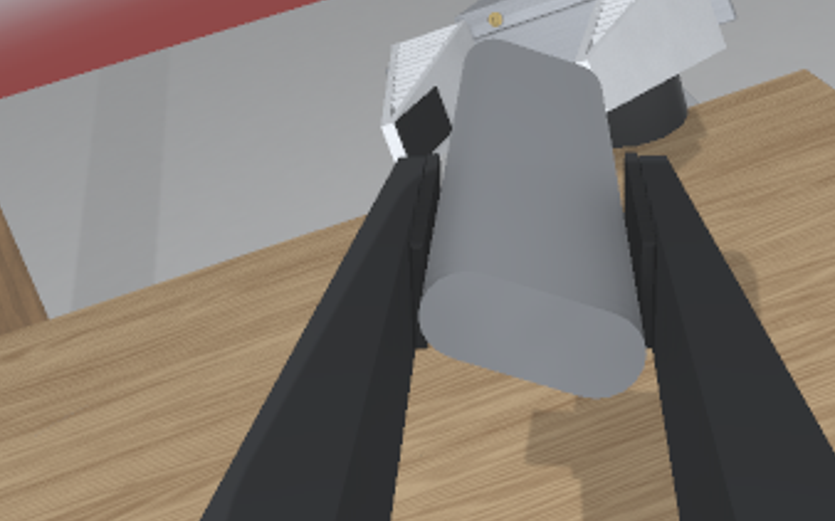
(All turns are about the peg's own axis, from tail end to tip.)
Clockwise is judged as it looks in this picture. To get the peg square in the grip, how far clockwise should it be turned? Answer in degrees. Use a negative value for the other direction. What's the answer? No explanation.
-19
